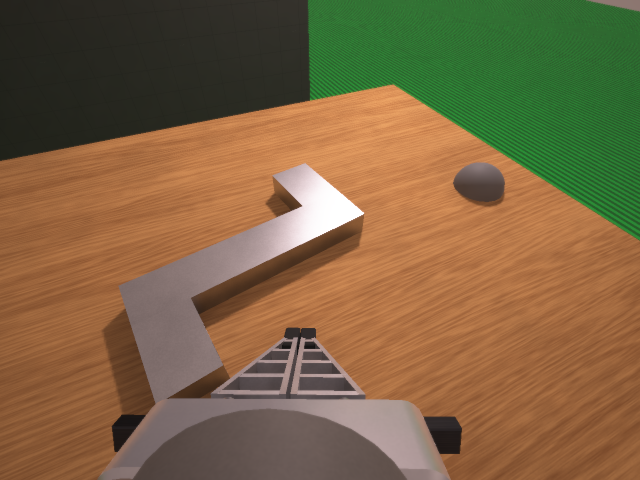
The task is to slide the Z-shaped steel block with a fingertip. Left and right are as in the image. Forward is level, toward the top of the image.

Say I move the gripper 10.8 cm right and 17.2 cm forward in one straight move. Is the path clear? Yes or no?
Yes

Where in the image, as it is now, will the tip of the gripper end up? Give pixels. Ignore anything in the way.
(432, 153)

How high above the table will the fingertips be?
1.0 cm

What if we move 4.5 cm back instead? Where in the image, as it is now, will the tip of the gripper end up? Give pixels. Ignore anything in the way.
(296, 437)

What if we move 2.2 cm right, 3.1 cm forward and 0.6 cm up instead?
(342, 278)

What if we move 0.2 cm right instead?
(305, 335)
